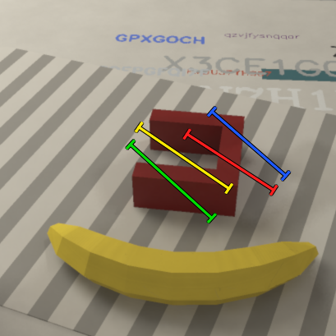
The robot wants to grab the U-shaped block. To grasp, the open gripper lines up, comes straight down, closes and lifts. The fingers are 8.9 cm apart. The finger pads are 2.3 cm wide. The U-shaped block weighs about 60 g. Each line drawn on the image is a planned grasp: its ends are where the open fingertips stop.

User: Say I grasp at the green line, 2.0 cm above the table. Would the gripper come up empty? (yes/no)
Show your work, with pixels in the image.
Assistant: Open fingertips: [130, 144] and [211, 218]
Way in: clear.
The fingers overlap it by 0.6 cm from their tips.
Width at the pads: 4.0 cm
Once gripped, the pads press on it head-on.
Weight: about 60 g
Center of mass: [201, 160], 3.5 cm horizontally from the middle of where it's gripped
The pads can hold that.
Answer: no
